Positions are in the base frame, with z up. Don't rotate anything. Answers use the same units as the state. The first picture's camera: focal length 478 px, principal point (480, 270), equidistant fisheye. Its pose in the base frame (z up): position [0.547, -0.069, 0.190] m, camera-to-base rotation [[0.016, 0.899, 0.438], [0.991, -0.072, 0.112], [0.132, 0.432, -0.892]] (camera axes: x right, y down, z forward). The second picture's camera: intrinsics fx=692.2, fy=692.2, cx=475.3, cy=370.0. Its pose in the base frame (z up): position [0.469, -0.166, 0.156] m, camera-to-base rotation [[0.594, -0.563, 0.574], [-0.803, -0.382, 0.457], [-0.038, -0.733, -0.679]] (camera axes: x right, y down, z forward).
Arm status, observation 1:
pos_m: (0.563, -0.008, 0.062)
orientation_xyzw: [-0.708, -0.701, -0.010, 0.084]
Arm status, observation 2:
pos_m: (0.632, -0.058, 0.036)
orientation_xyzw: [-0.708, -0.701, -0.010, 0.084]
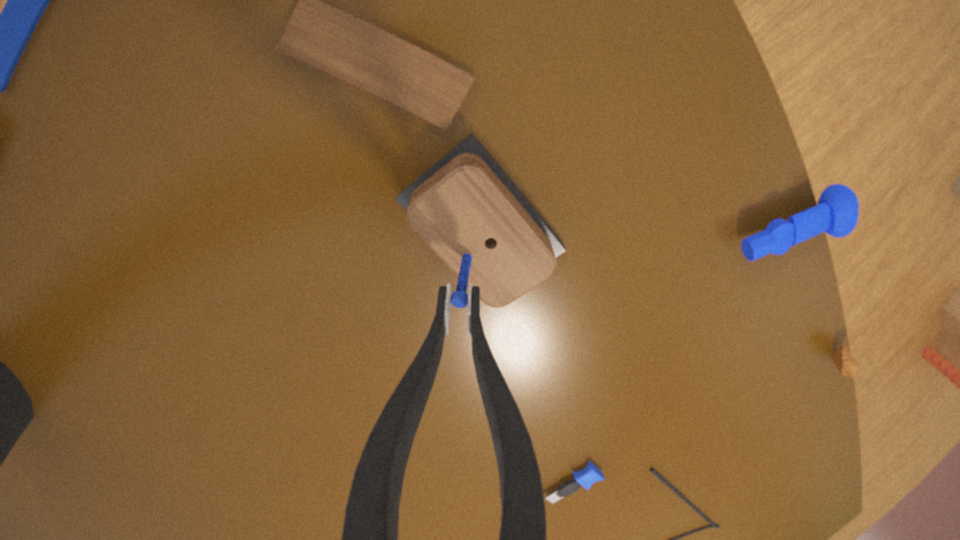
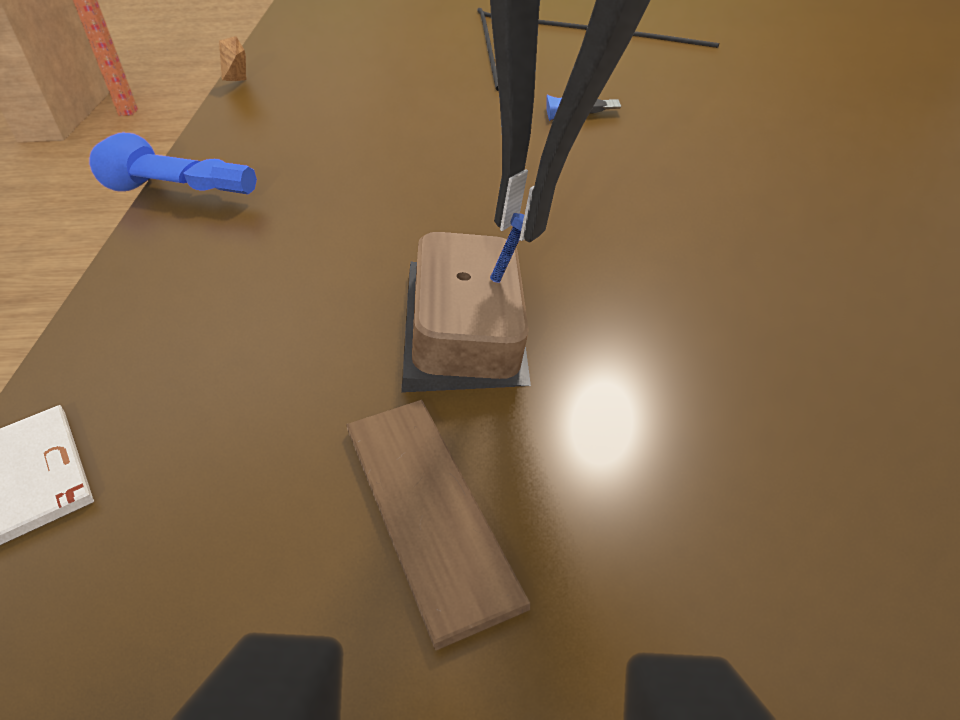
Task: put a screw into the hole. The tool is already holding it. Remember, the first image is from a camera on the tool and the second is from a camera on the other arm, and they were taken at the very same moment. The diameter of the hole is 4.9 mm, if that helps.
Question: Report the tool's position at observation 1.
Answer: (0.563, -0.008, 0.062)
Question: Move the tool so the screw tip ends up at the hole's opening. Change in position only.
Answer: (-0.005, 0.009, 0.001)
